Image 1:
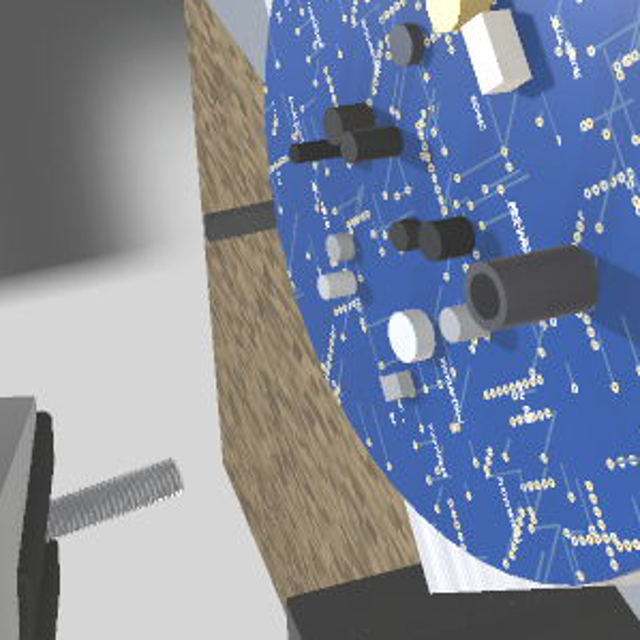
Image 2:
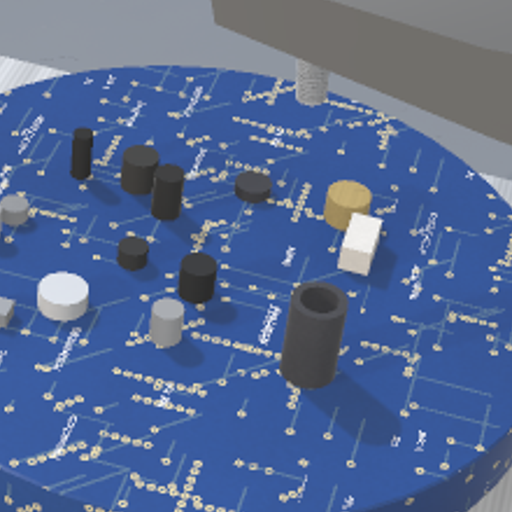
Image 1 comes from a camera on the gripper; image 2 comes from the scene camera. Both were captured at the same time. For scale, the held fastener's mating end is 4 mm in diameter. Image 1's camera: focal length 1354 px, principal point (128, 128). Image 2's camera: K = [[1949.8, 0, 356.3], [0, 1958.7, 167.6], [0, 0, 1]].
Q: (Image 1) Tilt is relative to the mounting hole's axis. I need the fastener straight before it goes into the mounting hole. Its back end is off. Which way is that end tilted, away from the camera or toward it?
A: Away from the camera.
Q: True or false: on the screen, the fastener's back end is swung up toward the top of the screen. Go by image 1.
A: False
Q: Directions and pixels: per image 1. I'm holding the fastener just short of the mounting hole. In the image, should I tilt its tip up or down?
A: Down
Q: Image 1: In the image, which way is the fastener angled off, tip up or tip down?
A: Tip up
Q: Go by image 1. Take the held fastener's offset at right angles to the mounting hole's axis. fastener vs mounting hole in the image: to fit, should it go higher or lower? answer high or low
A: high
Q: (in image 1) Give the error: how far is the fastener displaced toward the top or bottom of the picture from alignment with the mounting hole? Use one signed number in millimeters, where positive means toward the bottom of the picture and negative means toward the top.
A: +11.5 mm
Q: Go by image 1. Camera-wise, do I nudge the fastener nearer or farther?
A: nearer
